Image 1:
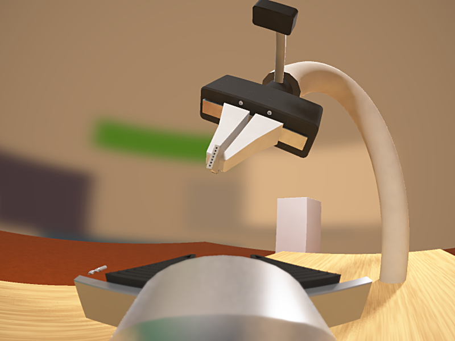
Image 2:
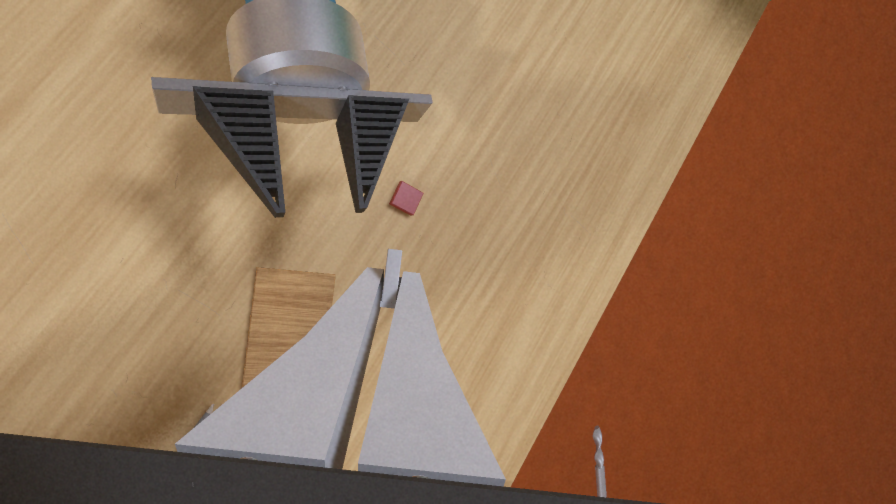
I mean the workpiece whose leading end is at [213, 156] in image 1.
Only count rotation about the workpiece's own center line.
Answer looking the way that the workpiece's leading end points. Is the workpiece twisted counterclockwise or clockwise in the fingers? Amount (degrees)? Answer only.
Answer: 5° clockwise

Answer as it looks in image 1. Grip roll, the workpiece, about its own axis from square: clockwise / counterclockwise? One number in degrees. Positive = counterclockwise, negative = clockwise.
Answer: 5

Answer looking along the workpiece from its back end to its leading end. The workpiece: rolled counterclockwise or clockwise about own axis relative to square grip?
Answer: Clockwise

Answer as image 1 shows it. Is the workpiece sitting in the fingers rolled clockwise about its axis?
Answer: No

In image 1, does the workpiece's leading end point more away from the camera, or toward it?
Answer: Toward
